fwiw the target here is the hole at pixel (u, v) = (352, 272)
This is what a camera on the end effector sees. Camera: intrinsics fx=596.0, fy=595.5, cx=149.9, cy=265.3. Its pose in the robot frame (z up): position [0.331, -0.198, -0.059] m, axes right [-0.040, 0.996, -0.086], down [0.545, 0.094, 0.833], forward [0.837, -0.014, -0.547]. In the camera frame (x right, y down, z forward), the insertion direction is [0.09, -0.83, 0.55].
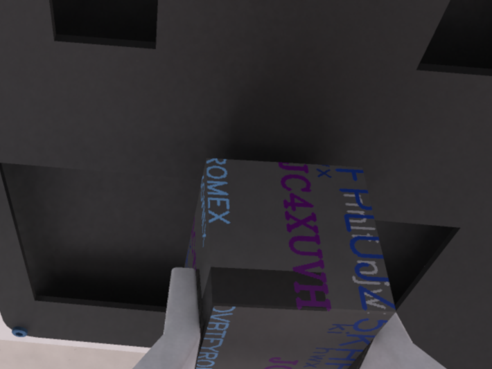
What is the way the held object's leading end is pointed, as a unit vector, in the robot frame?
[0.00, -0.07, -1.00]
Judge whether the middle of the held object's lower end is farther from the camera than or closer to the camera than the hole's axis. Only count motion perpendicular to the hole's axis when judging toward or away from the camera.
closer
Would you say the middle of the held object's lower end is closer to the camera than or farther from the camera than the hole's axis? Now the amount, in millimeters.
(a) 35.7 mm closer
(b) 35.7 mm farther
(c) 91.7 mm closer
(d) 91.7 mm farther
a
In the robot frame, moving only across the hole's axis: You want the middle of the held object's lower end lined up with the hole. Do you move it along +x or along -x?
+x
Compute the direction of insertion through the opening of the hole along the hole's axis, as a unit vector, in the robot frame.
[0.00, 0.00, -1.00]
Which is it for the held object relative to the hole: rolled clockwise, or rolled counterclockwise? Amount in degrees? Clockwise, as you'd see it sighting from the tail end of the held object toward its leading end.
clockwise, 2°
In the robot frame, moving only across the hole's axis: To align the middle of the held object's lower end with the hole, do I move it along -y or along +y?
+y
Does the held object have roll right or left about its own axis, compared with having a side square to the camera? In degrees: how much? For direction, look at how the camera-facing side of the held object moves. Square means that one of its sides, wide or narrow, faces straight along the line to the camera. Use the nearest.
right, 16°
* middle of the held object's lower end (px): [262, 222]
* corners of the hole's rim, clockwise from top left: [304, 214], [460, 227], [390, 318], [267, 307]
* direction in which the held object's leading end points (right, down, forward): [0.02, -0.84, 0.55]
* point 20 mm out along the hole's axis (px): [360, 334]
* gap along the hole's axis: 6.5 mm
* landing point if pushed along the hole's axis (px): [262, 201]
